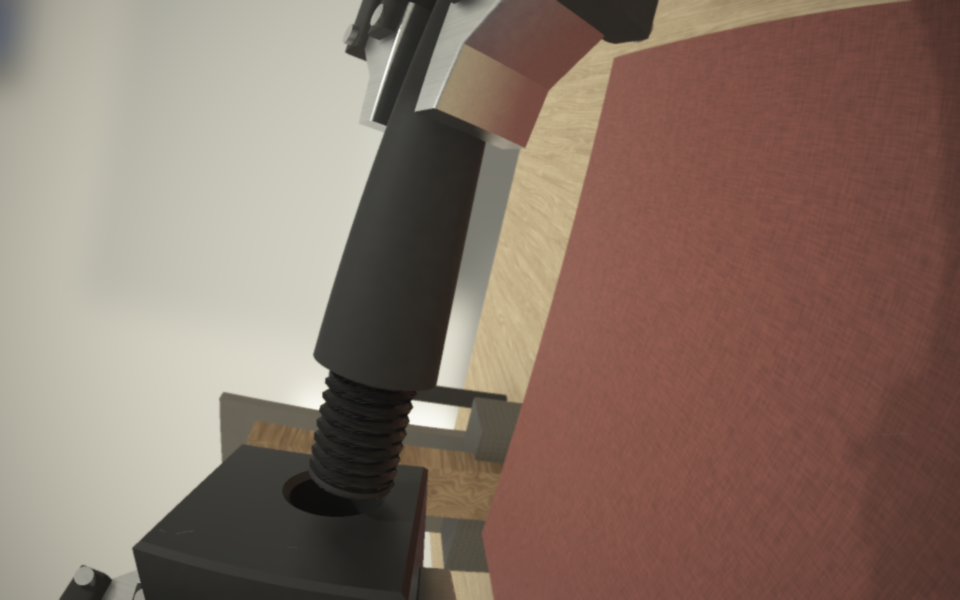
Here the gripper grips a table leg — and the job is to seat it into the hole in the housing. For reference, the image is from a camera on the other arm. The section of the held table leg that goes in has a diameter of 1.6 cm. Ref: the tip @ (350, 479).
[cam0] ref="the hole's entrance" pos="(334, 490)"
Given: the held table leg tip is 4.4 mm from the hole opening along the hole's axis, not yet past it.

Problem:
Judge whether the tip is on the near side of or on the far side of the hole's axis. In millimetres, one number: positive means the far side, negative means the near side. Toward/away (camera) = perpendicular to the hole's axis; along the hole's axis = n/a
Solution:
-3.9
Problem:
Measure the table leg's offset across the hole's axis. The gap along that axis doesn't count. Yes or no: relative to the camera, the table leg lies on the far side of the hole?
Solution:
No
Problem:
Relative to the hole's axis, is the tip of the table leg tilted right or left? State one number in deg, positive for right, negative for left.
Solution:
-10.3
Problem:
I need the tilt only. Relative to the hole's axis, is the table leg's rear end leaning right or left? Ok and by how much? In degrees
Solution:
right, 10.3°
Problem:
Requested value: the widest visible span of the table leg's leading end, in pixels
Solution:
80 px
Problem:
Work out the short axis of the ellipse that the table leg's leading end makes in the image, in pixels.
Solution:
37 px
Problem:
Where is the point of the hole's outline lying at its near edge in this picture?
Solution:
(334, 513)
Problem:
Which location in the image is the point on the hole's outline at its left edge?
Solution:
(289, 488)
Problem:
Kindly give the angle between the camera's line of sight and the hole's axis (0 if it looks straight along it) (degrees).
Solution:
62.2°
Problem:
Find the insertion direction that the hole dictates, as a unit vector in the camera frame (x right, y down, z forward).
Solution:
[-0.08, 0.99, 0.10]
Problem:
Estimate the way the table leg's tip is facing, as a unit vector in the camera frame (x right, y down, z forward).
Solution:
[-0.26, 0.96, 0.08]
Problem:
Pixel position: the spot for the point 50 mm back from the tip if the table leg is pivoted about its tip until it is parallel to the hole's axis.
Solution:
(363, 191)
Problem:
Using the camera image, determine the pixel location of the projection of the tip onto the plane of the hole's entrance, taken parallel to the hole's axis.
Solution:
(350, 500)
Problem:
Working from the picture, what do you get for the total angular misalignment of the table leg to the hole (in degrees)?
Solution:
10.4°
